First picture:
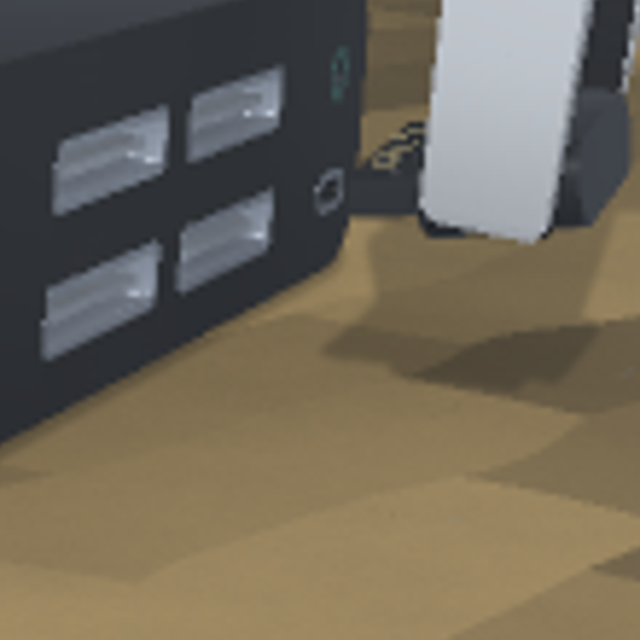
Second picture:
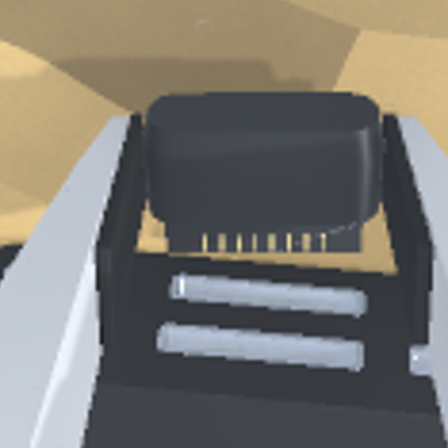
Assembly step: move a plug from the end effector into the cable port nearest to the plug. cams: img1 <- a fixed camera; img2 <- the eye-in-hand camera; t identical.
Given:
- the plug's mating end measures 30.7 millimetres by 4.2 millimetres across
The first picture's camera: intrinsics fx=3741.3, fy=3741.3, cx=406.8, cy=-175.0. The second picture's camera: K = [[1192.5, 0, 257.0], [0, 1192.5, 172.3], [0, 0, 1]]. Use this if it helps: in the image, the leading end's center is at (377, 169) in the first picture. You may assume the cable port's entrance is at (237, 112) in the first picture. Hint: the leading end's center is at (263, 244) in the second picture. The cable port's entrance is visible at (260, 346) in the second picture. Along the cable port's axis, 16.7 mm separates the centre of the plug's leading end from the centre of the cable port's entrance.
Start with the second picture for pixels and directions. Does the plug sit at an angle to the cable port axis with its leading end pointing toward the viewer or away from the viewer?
Away

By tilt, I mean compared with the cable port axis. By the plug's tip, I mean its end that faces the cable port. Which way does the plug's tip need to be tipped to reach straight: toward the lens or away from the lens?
Toward the lens, by 9°.

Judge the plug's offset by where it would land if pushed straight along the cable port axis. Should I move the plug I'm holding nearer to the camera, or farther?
I should move it nearer.

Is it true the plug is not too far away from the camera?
No

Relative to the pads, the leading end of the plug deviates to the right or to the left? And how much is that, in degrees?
0 deg

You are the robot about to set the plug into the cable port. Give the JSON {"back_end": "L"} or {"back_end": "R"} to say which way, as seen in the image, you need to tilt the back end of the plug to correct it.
{"back_end": "R"}

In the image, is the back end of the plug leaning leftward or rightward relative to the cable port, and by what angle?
Leftward, 3°

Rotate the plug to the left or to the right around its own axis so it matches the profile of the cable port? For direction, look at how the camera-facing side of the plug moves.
Left

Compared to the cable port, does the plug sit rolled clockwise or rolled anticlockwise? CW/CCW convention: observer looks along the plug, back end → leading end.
Anticlockwise

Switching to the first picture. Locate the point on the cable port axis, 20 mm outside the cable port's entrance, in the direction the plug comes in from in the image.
(407, 132)

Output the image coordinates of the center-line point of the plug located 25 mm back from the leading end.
(597, 157)

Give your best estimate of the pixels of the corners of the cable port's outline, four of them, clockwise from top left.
(194, 106), (279, 76), (276, 117), (190, 151)

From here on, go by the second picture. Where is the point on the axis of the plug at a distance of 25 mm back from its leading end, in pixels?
(263, 117)

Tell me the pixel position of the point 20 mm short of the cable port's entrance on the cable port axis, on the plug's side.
(267, 243)

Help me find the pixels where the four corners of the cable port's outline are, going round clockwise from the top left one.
(167, 328), (357, 345), (356, 364), (162, 346)

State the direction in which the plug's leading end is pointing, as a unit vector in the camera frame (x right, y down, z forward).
[0.01, 0.78, 0.63]

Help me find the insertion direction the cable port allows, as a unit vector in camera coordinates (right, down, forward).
[-0.05, 0.87, 0.50]

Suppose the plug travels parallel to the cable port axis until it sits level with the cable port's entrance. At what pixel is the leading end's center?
(258, 328)

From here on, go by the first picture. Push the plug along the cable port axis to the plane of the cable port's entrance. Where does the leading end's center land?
(235, 152)
